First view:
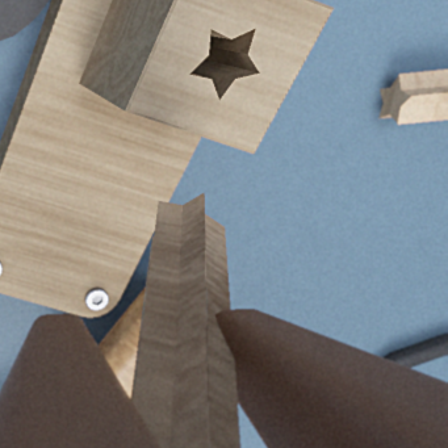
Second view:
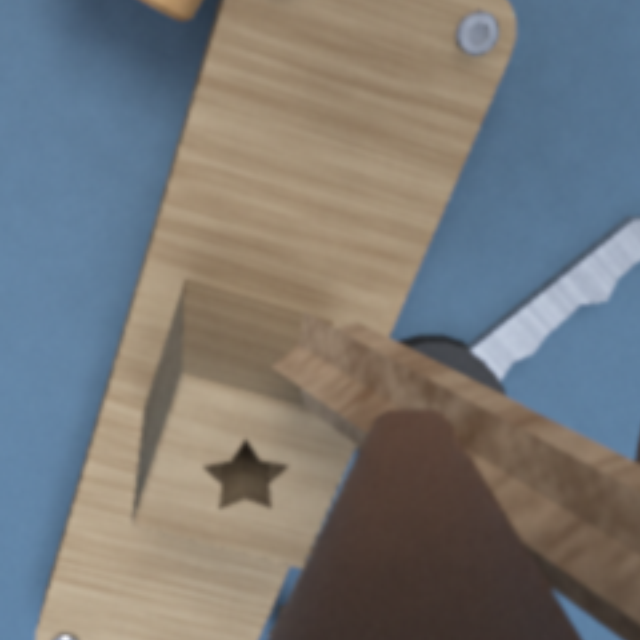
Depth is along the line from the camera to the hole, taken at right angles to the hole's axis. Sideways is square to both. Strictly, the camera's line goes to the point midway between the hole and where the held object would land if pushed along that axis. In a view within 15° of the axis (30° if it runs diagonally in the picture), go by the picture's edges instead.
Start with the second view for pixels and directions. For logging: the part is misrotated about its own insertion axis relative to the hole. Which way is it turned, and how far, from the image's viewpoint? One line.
counterclockwise 19 degrees

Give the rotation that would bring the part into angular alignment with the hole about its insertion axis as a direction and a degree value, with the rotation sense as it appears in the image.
clockwise 19 deg

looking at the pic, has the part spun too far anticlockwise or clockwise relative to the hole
anticlockwise

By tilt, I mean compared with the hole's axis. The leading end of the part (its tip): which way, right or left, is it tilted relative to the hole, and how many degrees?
Left, 21°

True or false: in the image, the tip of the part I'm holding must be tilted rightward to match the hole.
True

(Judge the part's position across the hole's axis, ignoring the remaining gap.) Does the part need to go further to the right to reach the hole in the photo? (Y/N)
N

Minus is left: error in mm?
9.8 mm

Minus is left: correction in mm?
-9.8 mm

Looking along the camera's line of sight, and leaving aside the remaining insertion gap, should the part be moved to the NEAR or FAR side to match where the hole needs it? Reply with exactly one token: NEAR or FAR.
FAR

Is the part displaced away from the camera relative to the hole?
No

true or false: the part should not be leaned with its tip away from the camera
true
